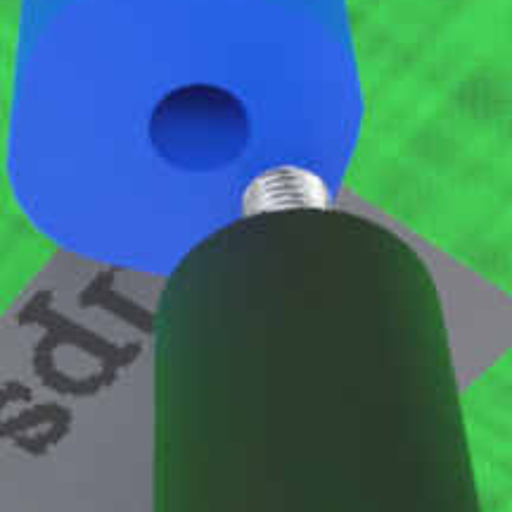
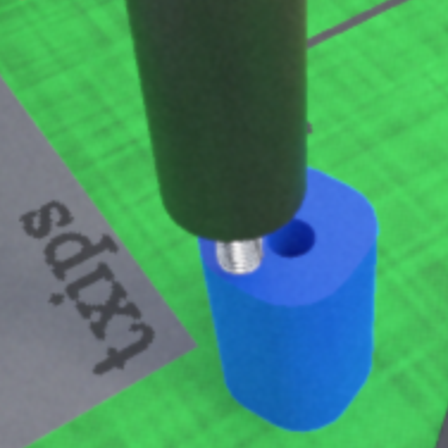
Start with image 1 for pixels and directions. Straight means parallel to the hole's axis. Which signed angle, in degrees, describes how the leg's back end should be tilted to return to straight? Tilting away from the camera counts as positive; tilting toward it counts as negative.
+2°
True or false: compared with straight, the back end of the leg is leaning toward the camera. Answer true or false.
true
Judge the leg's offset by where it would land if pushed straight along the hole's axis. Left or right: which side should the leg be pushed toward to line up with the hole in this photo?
left
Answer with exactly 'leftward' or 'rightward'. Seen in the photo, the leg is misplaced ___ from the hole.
rightward
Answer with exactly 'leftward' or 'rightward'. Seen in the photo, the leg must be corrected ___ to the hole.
leftward
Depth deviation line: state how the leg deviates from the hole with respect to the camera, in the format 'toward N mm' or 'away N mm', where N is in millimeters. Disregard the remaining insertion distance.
away 7.2 mm
